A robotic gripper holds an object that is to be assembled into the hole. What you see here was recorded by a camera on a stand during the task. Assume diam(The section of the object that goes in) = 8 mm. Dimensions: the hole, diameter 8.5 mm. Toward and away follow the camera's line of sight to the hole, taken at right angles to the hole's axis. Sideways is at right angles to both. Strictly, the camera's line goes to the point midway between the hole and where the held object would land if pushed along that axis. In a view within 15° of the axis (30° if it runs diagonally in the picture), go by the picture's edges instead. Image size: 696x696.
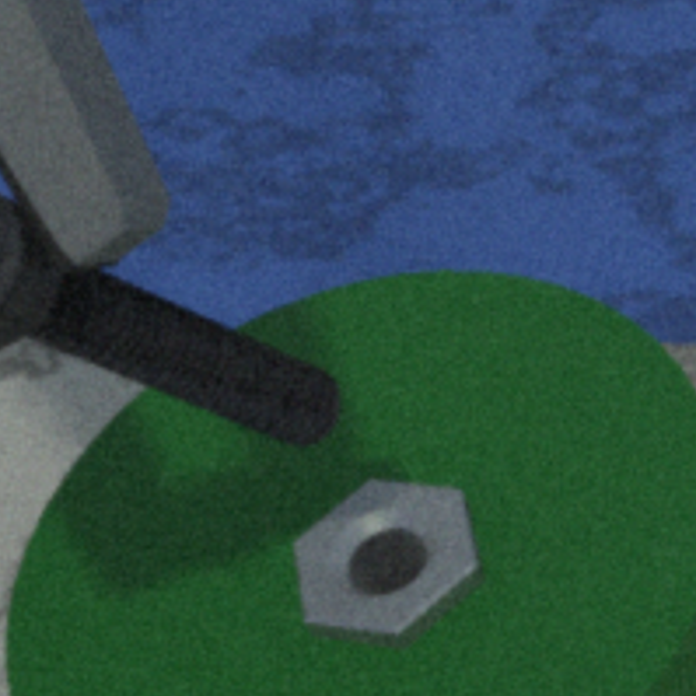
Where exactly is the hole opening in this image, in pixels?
(382, 552)

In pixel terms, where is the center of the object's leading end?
(309, 408)

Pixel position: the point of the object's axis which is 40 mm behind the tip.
(51, 297)

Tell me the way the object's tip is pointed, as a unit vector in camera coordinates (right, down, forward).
[0.52, 0.31, 0.79]

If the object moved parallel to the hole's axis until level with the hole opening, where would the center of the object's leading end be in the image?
(384, 559)

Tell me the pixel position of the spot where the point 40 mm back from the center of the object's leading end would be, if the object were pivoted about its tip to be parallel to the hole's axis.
(161, 110)

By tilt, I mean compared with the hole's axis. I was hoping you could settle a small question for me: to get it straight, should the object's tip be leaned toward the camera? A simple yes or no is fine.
Yes

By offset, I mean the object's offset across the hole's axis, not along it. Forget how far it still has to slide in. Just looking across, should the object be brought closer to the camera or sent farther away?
farther away

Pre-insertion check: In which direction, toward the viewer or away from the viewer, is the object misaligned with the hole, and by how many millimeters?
Toward the viewer, 1.0 mm

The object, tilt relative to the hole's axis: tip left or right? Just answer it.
right

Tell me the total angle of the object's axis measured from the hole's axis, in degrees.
28°
